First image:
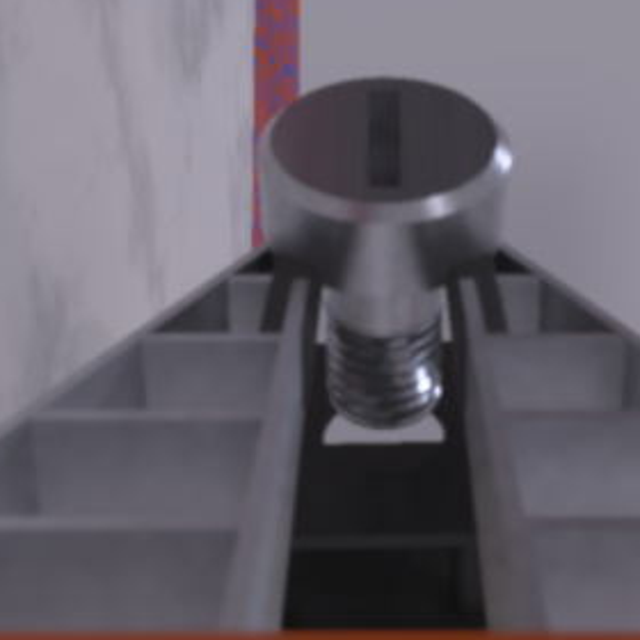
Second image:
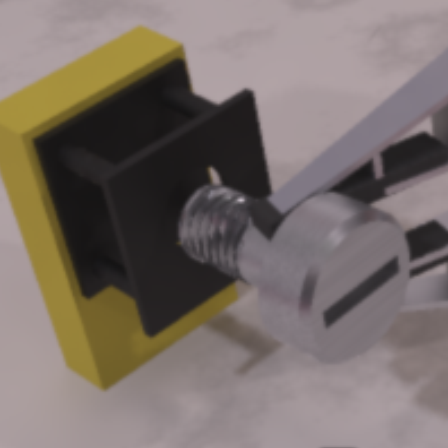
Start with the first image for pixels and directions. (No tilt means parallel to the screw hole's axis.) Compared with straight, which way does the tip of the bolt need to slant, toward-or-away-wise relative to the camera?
Toward the camera

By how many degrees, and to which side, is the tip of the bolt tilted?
2° to the left

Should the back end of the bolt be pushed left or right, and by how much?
Left, 2°

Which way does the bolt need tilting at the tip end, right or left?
Right

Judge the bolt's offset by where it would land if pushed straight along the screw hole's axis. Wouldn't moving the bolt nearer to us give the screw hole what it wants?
Yes

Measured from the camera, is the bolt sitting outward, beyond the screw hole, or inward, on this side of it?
Outward
